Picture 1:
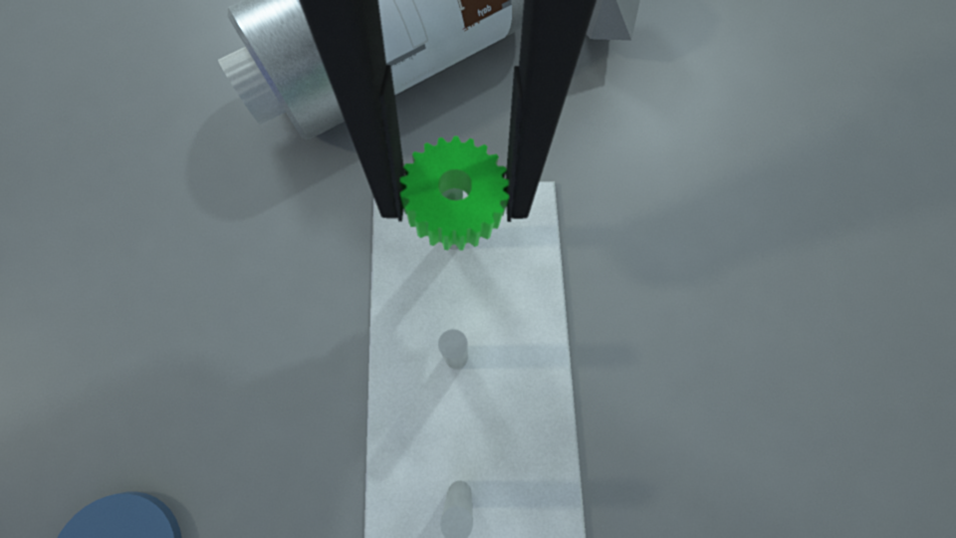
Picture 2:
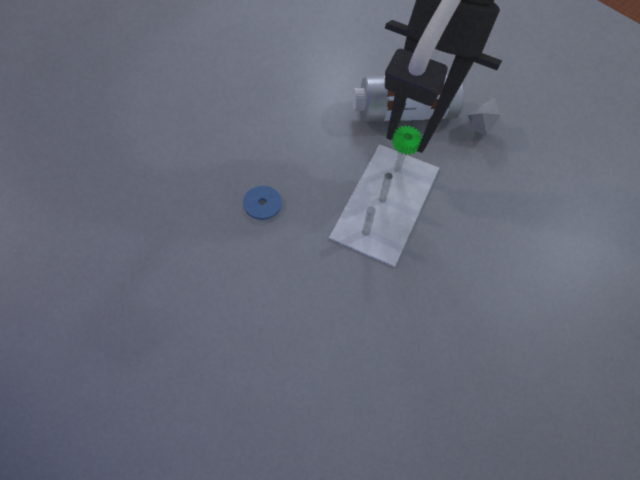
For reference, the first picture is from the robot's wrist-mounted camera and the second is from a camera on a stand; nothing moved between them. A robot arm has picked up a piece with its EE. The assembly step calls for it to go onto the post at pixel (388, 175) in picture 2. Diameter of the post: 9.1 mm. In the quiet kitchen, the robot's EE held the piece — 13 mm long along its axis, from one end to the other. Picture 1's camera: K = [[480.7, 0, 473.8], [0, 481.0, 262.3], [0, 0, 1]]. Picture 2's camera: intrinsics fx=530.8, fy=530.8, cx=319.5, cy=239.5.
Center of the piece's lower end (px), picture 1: (454,202)
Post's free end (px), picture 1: (452,343)
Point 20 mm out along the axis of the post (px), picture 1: (450,335)
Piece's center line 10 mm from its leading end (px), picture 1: (455,189)
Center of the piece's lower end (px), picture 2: (405,144)
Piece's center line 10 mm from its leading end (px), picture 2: (407,138)
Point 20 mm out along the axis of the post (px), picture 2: (391,164)
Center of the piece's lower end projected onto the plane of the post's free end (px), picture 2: (403,149)
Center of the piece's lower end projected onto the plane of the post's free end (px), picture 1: (455,214)

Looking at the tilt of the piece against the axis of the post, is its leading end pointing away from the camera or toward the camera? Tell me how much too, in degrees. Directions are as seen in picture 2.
0°

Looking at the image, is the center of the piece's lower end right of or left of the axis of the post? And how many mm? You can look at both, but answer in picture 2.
Right, 8.5 mm

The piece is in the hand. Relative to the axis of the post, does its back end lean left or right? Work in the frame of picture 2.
Right

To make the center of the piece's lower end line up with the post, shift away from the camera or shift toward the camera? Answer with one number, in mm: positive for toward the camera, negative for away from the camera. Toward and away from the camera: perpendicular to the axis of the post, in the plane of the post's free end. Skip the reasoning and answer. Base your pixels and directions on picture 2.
42.1

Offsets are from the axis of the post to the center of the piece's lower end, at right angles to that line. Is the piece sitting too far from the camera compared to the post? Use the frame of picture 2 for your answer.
Yes
